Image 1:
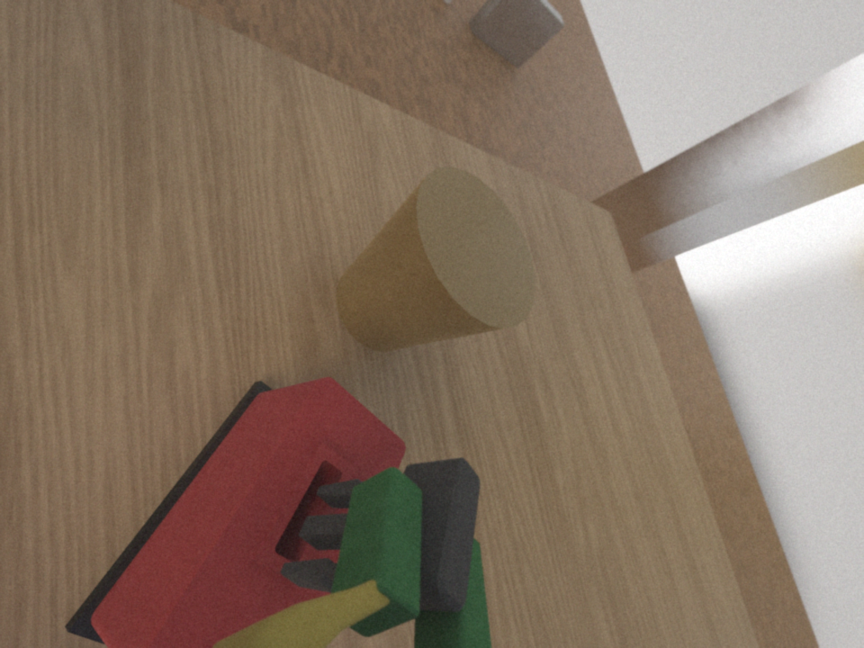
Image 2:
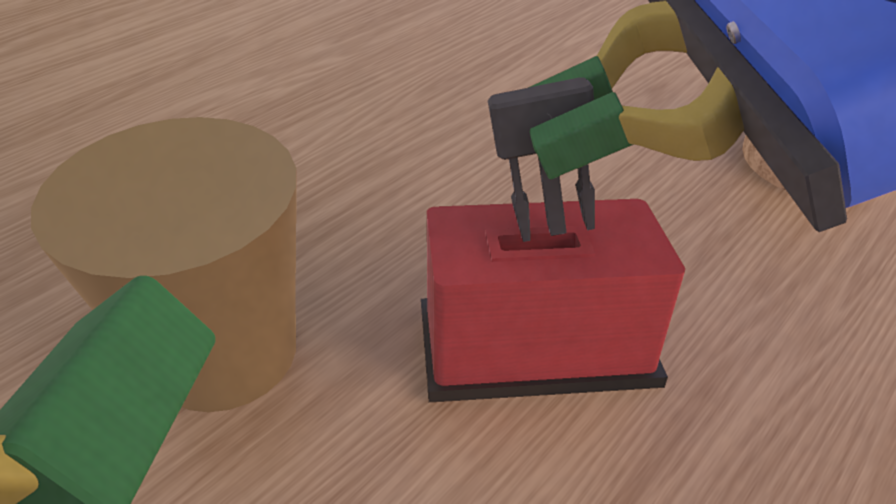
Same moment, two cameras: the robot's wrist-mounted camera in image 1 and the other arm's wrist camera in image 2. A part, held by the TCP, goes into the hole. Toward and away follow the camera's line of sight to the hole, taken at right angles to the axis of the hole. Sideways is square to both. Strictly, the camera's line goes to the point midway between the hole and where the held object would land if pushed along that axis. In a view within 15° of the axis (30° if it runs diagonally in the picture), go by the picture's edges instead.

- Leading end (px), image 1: [310, 533]
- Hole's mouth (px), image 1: [311, 508]
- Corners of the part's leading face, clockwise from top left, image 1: [319, 485], [336, 500], [300, 587], [279, 573]
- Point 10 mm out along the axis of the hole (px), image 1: [332, 511]
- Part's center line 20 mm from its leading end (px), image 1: [372, 530]
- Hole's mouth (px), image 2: [539, 241]
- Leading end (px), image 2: [556, 229]
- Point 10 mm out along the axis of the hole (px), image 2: [542, 214]
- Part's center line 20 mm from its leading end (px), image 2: [549, 170]
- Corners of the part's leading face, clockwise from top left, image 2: [520, 229], [590, 217], [595, 229], [522, 242]
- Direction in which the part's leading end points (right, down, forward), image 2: [0.19, 0.84, 0.51]
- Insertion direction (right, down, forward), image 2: [-0.01, 0.79, 0.61]
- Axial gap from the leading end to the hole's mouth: 3 mm
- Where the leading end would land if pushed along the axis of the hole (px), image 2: [555, 238]
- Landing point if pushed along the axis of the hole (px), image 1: [303, 531]
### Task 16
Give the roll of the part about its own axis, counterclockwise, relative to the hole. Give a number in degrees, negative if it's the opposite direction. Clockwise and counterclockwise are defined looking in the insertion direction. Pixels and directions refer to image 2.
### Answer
-3
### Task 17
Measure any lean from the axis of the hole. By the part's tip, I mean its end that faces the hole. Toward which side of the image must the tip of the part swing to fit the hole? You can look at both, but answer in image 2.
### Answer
Left
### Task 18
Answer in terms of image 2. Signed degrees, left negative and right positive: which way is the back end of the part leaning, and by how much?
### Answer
-13°
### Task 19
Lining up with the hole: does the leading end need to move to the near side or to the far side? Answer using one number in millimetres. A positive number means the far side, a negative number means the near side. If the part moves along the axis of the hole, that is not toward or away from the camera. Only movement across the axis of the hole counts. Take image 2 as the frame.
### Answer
-3
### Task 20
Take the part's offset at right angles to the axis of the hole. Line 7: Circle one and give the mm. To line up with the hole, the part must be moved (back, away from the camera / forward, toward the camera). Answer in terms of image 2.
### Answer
Forward, toward the camera, 3 mm
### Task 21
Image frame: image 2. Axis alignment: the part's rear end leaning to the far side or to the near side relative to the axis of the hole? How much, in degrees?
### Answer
4° to the far side
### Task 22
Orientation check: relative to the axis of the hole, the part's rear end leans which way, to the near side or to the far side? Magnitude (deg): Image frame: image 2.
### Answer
4° to the far side
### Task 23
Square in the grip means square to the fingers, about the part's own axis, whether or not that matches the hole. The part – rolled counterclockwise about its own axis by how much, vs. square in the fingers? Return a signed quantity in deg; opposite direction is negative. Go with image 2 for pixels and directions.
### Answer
+1
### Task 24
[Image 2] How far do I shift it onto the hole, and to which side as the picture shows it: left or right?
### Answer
5 mm to the left
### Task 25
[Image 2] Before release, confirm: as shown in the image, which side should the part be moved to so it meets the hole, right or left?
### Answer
Left
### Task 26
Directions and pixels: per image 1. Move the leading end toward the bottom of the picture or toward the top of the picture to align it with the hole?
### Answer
Up
